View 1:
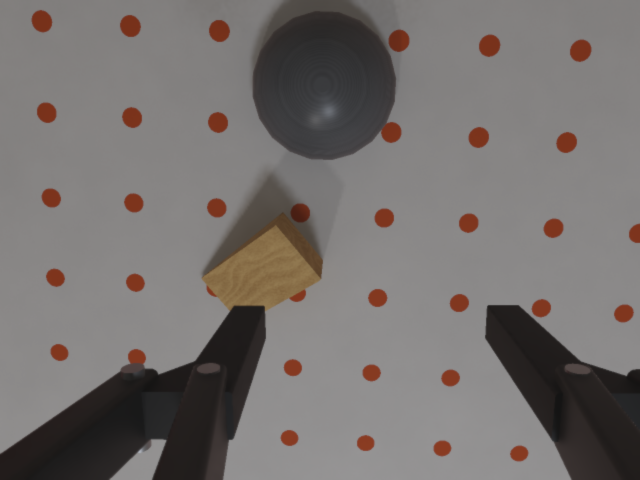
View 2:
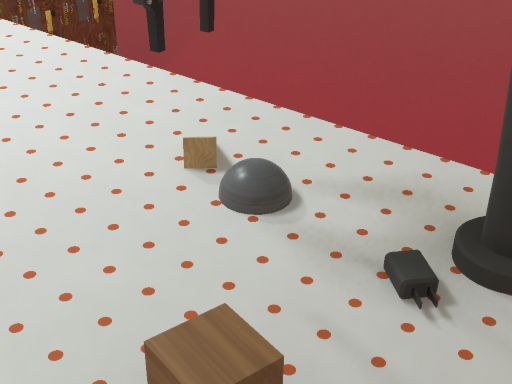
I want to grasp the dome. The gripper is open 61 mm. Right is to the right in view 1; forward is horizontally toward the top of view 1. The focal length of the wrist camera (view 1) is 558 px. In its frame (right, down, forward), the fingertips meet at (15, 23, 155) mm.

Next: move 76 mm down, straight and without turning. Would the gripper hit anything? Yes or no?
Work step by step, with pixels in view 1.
Path of the gripper's tip: (375, 322) to (362, 254)
Height above the table: 146 mm to 70 mm
Nothing is in the way.
Answer: No

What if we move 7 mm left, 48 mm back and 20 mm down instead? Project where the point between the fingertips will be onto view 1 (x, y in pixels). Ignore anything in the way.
(345, 434)

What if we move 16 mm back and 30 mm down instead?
(368, 335)
